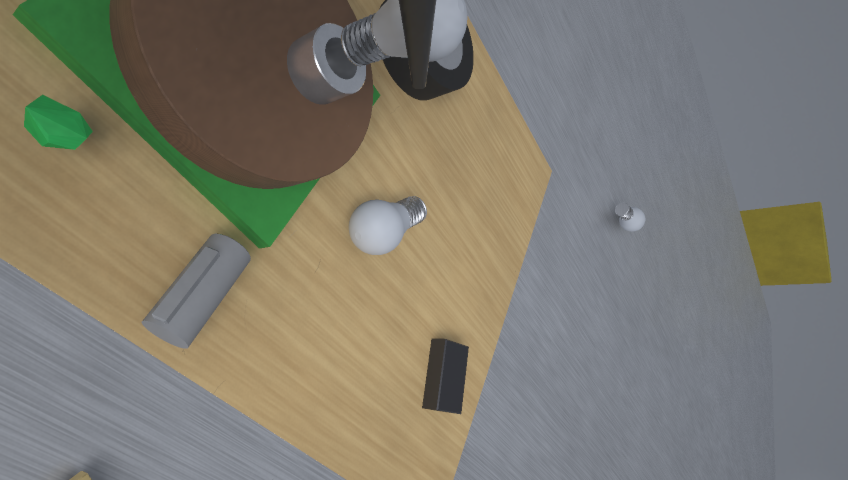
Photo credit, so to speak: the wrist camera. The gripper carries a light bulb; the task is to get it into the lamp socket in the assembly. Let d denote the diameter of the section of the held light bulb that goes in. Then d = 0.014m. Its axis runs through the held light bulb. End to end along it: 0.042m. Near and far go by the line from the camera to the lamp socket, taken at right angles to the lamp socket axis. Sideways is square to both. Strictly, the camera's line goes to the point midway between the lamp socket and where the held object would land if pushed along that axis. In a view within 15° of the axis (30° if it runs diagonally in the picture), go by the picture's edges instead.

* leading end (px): (354, 45)
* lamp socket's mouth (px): (341, 58)
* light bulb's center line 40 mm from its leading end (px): (456, 7)
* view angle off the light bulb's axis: 52 degrees
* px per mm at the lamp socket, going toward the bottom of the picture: 3.0
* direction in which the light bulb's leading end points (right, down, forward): [-0.82, 0.06, 0.57]
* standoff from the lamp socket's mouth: 12.3 mm
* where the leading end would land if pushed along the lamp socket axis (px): (330, 57)
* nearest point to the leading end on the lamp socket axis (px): (365, 46)
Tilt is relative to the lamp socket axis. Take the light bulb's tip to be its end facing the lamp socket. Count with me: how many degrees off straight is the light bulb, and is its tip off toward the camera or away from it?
2 degrees, toward the camera.
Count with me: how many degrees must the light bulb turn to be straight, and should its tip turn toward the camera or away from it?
2 degrees, away from the camera.
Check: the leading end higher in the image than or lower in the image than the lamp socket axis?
higher
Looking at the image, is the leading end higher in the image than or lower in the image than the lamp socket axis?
higher
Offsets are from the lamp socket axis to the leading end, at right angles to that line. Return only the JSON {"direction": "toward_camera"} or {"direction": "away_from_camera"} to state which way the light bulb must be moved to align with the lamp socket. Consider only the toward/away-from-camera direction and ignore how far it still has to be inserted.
{"direction": "away_from_camera"}
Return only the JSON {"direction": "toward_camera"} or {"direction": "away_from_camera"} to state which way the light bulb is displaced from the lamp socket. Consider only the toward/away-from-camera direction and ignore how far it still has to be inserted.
{"direction": "toward_camera"}
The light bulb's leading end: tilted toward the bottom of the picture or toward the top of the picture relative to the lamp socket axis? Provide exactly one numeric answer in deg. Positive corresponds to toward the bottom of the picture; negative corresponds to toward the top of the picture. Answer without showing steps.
-4
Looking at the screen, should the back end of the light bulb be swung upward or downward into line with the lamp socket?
upward
